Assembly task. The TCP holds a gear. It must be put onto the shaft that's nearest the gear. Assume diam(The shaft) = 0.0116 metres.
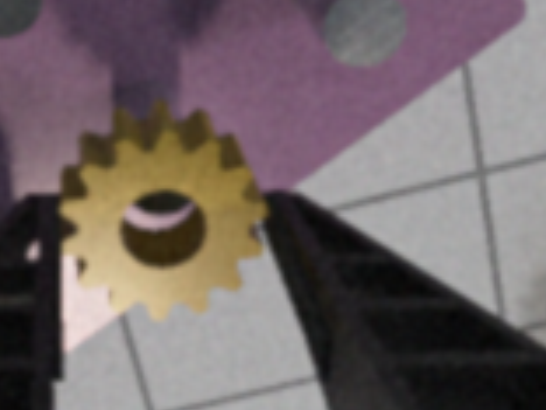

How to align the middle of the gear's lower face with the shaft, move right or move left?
right
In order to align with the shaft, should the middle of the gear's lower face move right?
yes
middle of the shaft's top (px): (162, 180)
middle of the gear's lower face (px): (155, 191)
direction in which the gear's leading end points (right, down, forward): [-0.01, -0.39, 0.92]
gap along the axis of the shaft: 4.0 mm
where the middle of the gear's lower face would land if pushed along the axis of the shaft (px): (153, 180)
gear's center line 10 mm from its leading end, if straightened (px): (161, 221)
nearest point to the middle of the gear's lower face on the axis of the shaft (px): (164, 191)
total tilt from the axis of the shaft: 0°
